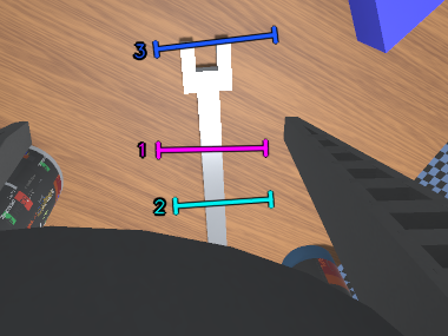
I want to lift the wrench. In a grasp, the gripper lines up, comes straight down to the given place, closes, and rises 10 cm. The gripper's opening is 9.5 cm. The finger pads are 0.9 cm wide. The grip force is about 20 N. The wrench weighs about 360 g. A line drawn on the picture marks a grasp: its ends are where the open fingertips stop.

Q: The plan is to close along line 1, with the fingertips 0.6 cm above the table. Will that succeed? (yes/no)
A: yes
